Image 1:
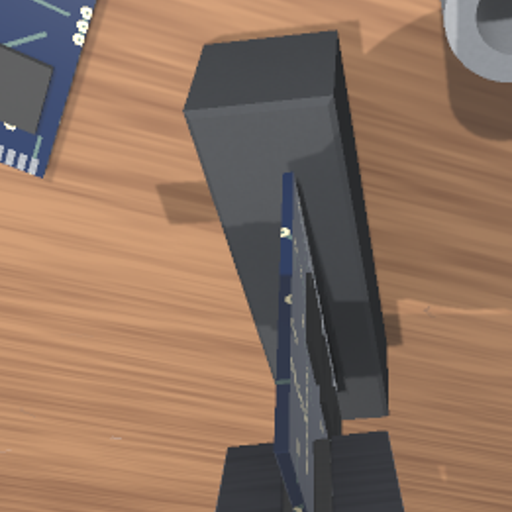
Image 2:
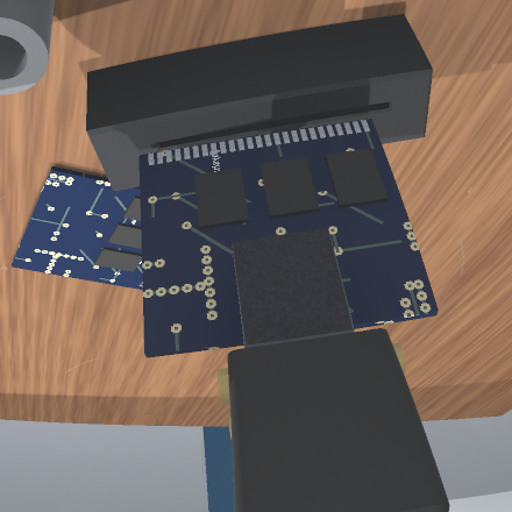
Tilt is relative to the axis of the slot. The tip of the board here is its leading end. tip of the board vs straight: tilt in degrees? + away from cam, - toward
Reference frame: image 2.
+3.4°

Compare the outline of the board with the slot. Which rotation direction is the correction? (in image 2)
Counterclockwise

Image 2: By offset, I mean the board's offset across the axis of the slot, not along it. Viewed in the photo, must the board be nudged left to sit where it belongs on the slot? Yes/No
No
